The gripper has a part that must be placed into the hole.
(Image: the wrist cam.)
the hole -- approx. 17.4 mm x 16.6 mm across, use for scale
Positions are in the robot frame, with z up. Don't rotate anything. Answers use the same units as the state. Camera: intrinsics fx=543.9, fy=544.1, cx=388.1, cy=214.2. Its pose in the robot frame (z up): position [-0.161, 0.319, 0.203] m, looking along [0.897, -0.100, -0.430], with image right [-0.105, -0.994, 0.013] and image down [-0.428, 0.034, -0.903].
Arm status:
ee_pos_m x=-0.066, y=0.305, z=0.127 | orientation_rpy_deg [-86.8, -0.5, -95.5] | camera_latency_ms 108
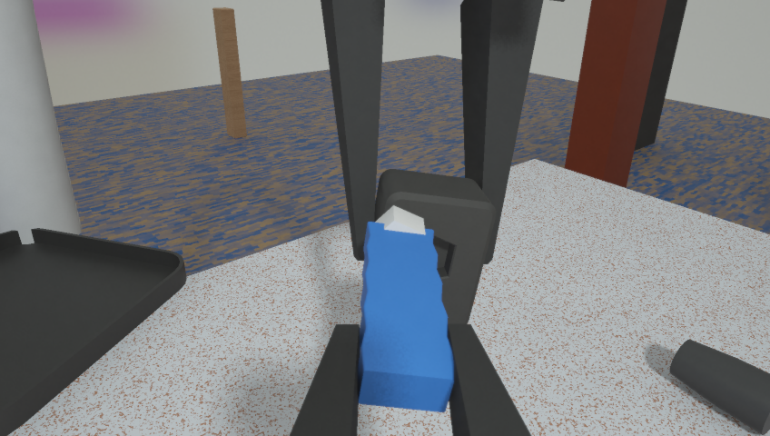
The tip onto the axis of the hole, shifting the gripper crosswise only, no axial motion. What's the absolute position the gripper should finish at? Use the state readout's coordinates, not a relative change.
x=-0.067, y=0.295, z=0.114
